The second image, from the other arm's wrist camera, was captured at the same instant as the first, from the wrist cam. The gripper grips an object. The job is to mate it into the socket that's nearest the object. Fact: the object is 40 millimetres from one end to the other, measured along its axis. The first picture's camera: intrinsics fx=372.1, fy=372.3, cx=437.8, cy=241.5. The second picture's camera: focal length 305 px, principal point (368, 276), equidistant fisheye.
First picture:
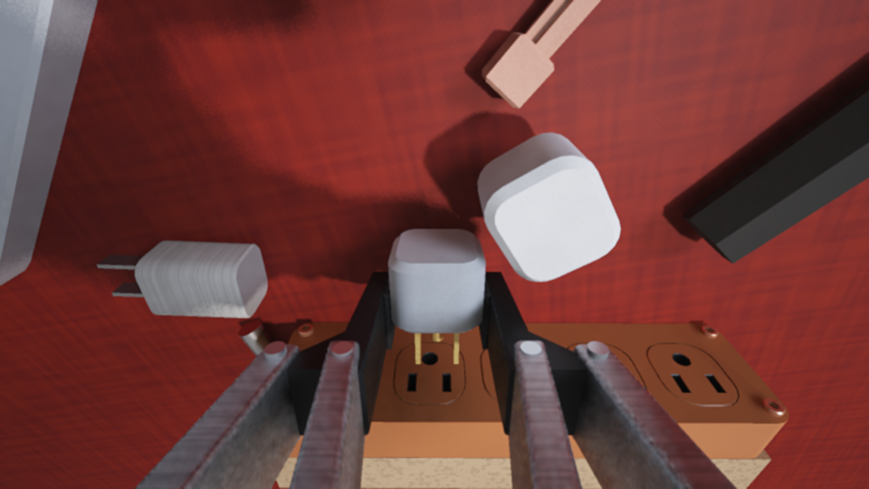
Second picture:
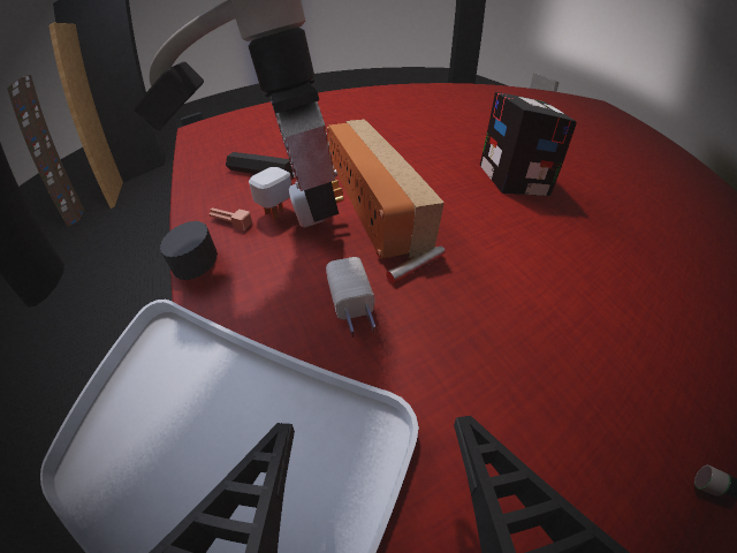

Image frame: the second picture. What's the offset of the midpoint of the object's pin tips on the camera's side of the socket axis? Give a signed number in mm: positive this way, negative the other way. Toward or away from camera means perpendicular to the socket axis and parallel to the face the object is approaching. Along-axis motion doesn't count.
-1.3

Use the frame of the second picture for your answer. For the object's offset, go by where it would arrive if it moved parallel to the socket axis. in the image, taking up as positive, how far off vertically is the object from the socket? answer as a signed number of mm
+3.1 mm

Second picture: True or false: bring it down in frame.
True

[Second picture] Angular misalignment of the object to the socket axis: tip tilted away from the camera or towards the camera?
Towards

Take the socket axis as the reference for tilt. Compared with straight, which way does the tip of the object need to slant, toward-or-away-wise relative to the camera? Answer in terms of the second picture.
Away from the camera

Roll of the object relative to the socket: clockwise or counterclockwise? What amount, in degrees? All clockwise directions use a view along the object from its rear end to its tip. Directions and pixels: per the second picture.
0°

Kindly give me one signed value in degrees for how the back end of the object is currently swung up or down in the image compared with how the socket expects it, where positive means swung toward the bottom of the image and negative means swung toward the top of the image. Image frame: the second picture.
+8°

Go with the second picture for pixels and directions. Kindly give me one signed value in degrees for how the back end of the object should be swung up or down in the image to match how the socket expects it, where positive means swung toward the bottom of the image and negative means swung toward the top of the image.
-8°
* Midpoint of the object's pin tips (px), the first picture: (437, 348)
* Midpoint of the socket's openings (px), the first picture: (429, 370)
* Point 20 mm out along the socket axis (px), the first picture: (429, 332)
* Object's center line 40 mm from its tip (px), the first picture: (437, 245)
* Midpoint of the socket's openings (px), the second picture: (359, 193)
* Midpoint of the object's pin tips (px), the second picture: (341, 192)
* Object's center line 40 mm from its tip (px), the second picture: (294, 207)
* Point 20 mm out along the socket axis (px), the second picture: (335, 197)
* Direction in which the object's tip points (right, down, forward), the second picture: [0.94, -0.32, 0.11]
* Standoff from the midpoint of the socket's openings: 14.0 mm
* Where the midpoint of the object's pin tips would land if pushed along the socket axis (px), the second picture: (358, 189)
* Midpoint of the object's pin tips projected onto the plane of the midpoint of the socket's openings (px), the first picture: (437, 374)

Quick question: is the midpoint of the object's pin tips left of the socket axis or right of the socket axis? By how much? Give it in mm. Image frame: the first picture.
Right, 2.8 mm

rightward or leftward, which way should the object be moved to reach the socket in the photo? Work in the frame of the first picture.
leftward

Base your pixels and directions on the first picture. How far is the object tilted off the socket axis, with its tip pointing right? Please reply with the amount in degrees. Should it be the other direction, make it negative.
0
